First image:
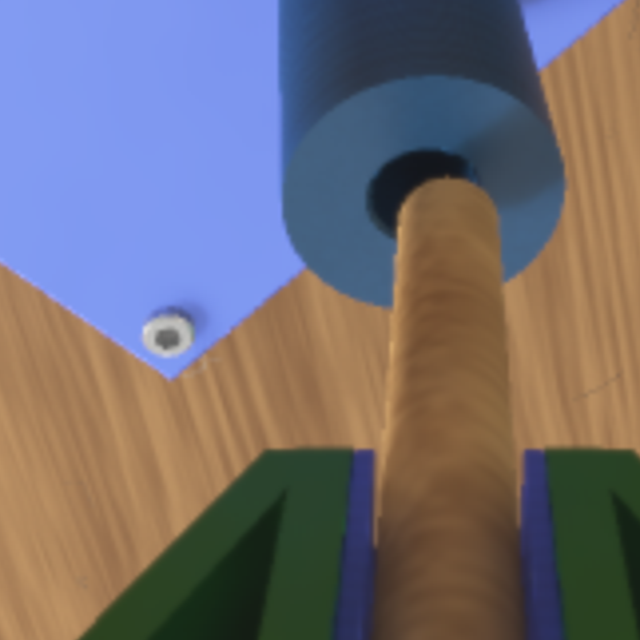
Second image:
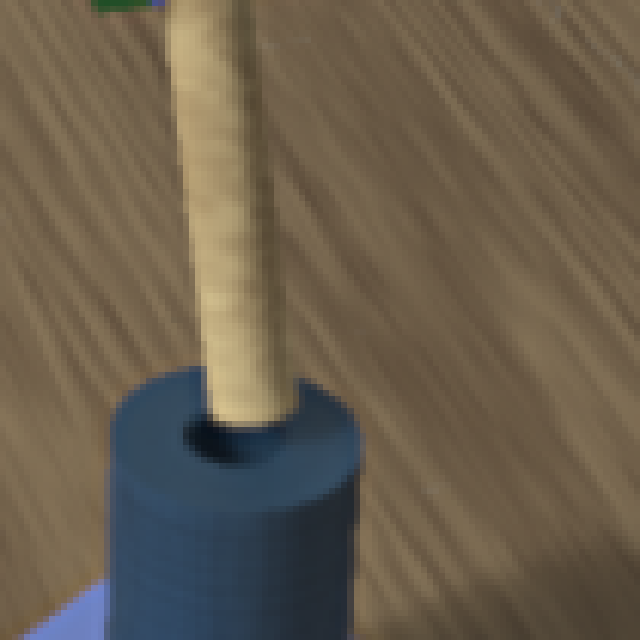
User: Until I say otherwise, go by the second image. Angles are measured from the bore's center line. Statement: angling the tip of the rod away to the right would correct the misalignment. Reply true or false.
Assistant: false

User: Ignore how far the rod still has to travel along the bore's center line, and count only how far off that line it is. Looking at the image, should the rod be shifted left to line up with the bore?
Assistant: Yes

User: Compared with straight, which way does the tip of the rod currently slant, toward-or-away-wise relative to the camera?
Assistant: Toward the camera

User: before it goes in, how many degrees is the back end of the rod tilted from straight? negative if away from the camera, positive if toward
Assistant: -12.2°
